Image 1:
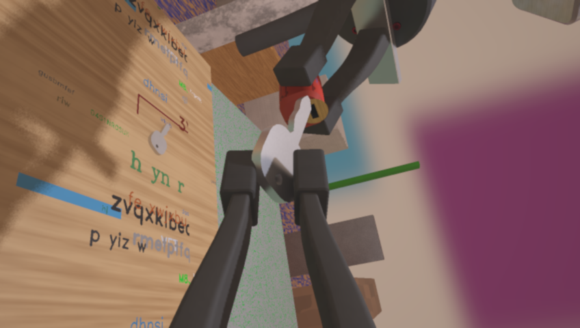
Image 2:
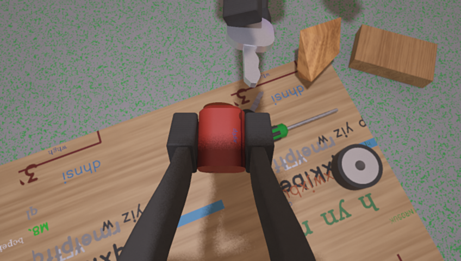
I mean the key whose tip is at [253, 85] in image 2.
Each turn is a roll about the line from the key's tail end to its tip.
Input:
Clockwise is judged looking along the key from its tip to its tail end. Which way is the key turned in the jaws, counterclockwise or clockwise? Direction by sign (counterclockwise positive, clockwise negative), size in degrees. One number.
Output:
-30
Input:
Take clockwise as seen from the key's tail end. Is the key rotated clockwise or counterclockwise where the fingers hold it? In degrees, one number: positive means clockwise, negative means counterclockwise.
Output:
-30
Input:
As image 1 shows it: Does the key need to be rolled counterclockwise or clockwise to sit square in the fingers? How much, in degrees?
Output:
Clockwise, 30°
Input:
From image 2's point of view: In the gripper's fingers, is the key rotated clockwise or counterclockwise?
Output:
Clockwise
